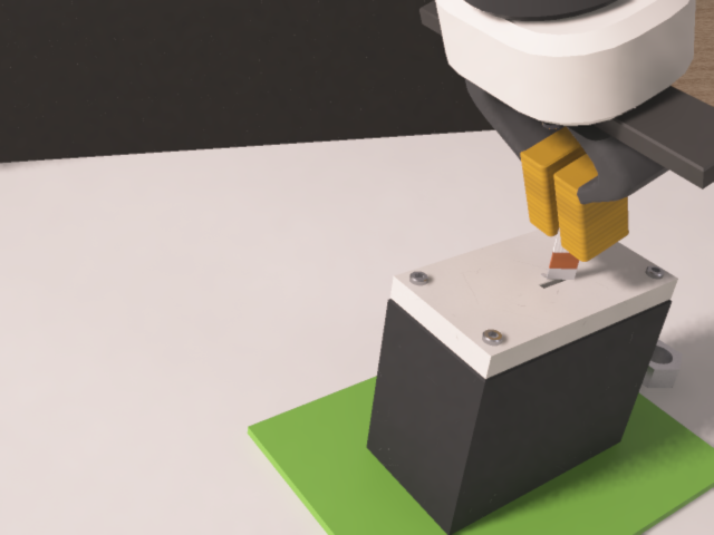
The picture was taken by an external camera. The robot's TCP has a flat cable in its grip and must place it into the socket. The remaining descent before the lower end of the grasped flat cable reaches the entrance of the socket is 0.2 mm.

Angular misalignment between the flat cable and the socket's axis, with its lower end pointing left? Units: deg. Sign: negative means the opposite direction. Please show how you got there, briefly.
Lower end at [560, 278]
10 mm back along its center line: [567, 252]
If it were straight, that would be at [567, 252]
The difference has a component of 0.2 px left
At about 3.3 px/mm, that's 0.2 / 3.3 = 0.1 mm
Its top leans asin(0.1 / 10) = 1° that way, so its lower end points right
Answer: -1
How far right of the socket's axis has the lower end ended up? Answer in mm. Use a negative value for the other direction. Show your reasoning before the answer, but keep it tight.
Lower end at [560, 278], socket at [552, 282]
Gap along the axis ≈ 0.2 mm
Pushed straight in, it lands at [559, 279]
Its miss has a component of 6.0 px right
Scale that way ≈ 3.24 px/mm
Offset = 6.0 / 3.24 = 1.9 mm
Answer: +1.9
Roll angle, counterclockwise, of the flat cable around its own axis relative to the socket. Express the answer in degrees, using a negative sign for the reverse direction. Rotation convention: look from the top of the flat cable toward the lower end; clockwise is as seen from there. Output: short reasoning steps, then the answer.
Across its lower end, its midline runs from [546, 278] to [573, 278]
Matched to the socket, that would run from [550, 282] to [569, 275]
So it's rolled about 29° clockwise
Answer: -29
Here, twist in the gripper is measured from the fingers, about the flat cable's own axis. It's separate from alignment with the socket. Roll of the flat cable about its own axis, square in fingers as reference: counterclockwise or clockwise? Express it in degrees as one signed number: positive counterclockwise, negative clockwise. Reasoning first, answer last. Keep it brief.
Across its lower end, its midline runs from [546, 278] to [573, 278]
Square in the fingers, that would run from [549, 281] to [570, 275]
So it's rolled about 24° clockwise
Answer: -24
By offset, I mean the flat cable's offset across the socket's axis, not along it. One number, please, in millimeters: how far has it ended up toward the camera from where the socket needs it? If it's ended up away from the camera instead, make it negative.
-2.9 mm
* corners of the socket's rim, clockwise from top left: [539, 284], [561, 276], [566, 279], [543, 288]
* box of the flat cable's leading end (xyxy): [546, 277, 574, 279]
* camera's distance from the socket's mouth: 27.6 cm
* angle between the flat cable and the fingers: 23 degrees
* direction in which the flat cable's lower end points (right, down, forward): [-0.09, 0.83, 0.54]
